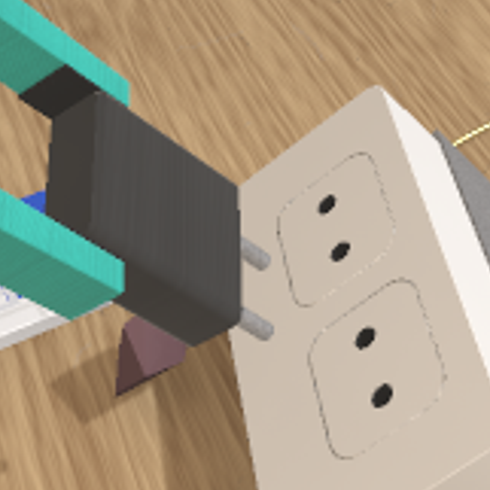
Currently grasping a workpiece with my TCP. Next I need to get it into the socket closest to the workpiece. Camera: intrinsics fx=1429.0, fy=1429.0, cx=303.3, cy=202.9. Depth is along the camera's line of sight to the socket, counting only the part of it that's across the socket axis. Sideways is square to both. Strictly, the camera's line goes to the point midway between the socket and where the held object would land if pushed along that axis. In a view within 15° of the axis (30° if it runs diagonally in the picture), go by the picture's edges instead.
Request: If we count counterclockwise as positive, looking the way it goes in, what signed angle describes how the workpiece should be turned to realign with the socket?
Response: 13°

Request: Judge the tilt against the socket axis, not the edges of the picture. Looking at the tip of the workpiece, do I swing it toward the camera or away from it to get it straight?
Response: Toward

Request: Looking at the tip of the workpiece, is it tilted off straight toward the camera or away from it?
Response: Away

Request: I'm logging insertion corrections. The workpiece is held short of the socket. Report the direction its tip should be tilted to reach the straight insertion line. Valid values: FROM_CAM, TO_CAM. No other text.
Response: TO_CAM

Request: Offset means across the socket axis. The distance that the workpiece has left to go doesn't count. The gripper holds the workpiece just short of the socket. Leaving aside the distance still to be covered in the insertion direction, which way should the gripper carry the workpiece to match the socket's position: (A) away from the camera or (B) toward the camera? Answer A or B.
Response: B

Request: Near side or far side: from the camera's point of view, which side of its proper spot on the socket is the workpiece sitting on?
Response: Far side

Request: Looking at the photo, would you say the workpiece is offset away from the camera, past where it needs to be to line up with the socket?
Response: Yes

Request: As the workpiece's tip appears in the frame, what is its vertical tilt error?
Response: Tip tilted up
